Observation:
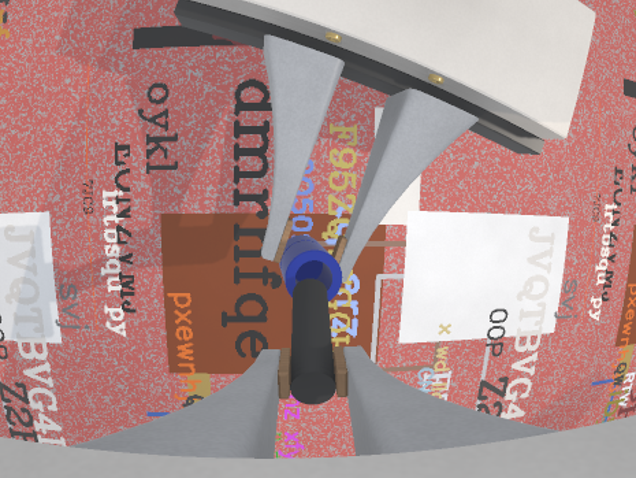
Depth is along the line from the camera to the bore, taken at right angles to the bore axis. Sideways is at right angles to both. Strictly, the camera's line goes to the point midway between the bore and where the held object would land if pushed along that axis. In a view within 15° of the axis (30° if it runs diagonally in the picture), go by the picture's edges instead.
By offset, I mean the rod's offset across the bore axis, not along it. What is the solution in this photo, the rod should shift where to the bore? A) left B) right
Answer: B

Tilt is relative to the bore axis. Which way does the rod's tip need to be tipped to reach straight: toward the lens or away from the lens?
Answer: Away from the lens, by 12.8°.

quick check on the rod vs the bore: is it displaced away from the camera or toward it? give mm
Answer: away from the camera, 2.5 mm

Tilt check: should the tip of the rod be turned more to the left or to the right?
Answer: left

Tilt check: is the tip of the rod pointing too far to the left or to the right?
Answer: right
